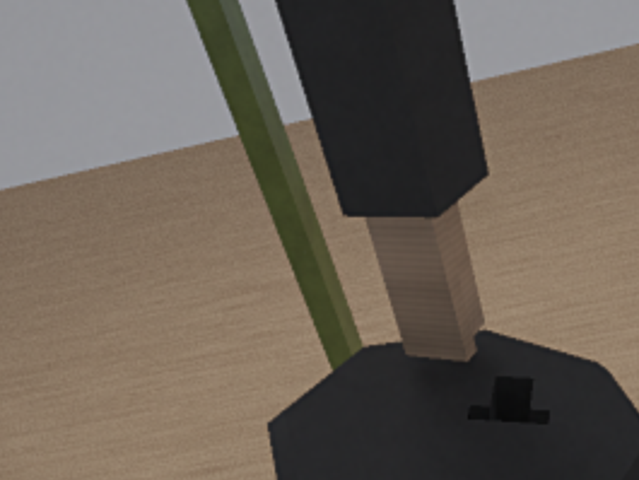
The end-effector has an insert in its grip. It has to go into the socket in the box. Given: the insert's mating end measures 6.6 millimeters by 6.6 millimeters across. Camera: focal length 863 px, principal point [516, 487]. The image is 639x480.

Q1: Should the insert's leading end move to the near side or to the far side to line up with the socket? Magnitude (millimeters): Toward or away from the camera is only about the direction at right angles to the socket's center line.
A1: 7.0 mm to the near side
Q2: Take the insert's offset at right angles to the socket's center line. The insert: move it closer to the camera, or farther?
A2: Closer
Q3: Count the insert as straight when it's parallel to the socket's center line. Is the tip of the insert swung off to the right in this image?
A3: Yes.
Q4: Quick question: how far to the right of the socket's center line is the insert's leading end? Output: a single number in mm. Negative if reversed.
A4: -5.2
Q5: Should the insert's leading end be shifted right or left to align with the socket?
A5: right
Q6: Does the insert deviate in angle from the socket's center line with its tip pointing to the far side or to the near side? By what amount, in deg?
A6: 2.1° to the near side
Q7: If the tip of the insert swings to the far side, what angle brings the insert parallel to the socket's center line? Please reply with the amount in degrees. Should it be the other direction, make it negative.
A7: 2.1
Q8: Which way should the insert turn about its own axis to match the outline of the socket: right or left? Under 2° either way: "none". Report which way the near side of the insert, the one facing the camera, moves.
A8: right
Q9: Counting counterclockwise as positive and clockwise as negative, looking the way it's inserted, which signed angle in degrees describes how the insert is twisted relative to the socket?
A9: -21.7°
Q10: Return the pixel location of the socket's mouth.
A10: [511, 398]
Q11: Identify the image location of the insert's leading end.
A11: [454, 340]
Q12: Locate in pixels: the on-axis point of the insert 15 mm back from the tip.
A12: [413, 181]
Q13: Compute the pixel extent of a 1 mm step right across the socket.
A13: 11.3
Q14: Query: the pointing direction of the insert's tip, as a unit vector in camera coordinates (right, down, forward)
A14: [0.18, 0.77, 0.62]
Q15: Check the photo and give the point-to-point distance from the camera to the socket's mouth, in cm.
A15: 7.7 cm
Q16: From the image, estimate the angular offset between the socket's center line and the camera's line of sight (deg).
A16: 55.4
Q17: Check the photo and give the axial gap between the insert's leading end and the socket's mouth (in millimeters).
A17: 1.7
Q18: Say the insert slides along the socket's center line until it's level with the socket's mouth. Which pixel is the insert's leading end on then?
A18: [454, 355]
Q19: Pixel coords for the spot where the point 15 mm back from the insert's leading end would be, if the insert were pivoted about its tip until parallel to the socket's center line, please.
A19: [451, 180]
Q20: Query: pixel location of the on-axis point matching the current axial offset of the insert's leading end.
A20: [511, 382]
